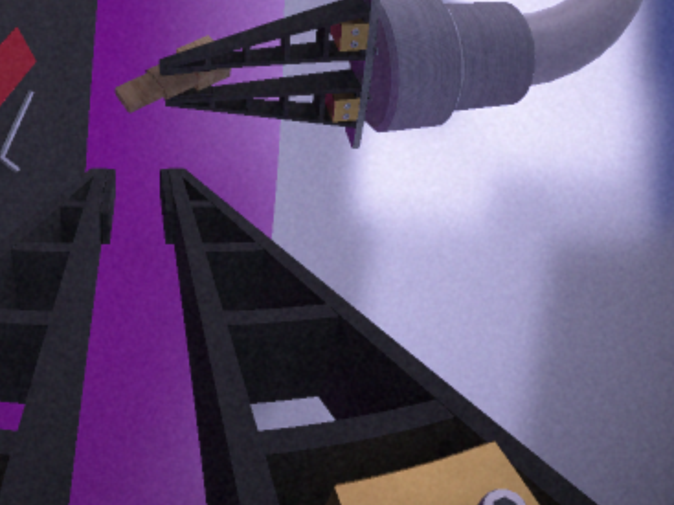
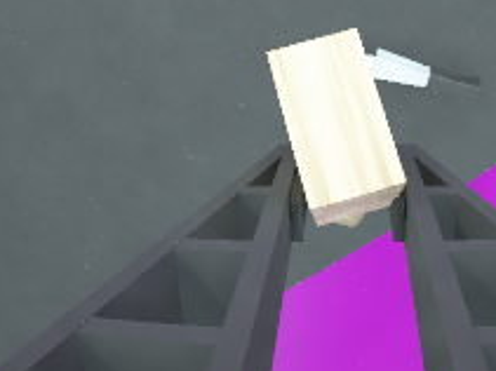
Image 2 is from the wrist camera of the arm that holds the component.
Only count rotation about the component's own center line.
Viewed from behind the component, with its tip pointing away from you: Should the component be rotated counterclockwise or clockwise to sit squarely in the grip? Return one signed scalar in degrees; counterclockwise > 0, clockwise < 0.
-16
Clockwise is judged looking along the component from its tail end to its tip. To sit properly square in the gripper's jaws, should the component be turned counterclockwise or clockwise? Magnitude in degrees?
Clockwise, 16°
